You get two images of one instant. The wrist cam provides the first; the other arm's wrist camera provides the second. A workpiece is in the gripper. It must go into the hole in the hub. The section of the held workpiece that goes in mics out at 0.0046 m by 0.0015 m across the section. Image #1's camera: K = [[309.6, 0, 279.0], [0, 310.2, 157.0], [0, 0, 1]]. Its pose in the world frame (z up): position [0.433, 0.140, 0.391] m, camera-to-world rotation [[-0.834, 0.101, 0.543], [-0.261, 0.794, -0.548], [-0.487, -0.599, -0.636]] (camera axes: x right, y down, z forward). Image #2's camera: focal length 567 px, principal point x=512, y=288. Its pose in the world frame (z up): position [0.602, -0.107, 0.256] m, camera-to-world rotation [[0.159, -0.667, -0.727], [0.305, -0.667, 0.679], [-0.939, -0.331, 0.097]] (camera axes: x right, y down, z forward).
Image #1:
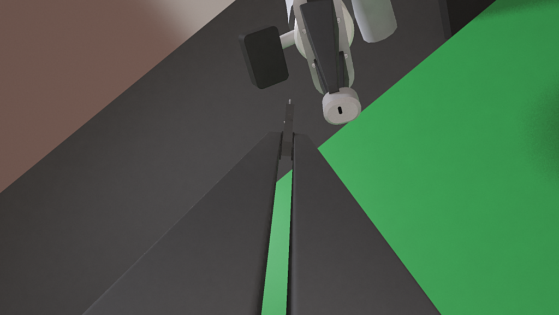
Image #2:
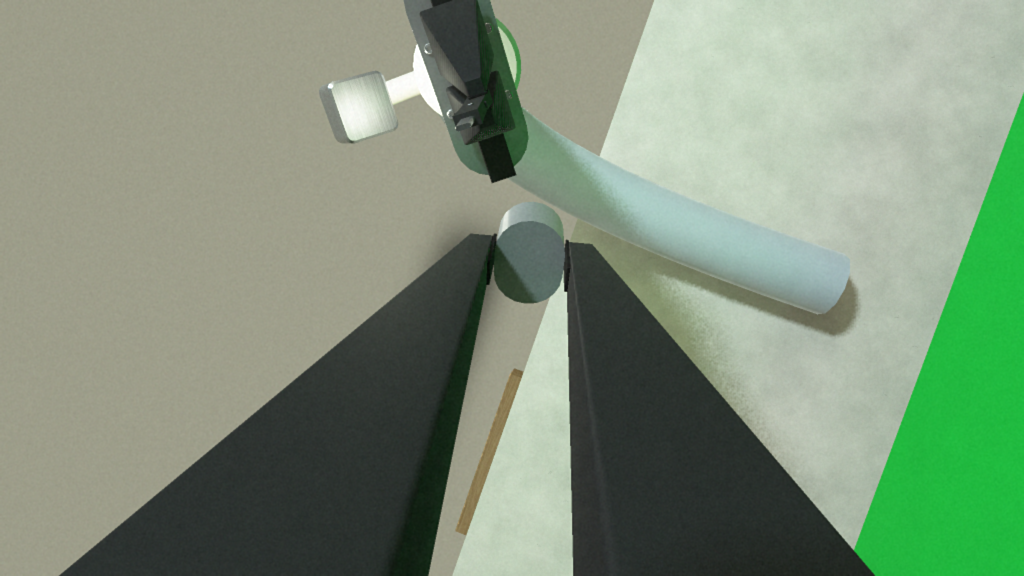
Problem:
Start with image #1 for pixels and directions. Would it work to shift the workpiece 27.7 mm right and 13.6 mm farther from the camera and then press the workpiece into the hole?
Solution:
Not yet. Roll the workpiece 21° counterclockwise, as seen from its back end. Then make that move, and slide it straight in.
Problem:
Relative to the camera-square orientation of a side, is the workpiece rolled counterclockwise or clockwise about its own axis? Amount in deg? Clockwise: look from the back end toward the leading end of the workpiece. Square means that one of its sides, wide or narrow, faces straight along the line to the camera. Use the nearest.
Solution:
Hard to tell from this view: probably between 10° clockwise and 24° counterclockwise. A closer look or another angle would help.
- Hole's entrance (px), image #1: x=340, y=110
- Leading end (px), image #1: x=290, y=102
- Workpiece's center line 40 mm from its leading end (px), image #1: x=287, y=143
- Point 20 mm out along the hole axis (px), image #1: x=343, y=127
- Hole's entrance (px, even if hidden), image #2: x=523, y=234
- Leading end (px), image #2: x=463, y=127
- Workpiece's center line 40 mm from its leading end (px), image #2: x=478, y=101
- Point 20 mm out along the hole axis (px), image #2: x=525, y=209
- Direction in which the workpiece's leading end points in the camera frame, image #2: [-0.05, 0.47, -0.88]
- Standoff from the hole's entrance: 12.0 mm
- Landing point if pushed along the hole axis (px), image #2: x=456, y=137
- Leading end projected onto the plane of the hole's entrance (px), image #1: x=291, y=93
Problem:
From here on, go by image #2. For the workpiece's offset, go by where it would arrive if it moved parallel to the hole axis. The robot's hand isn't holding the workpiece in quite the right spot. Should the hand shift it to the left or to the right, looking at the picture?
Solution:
It should shift it to the right.
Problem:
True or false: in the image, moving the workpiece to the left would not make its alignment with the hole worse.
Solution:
False
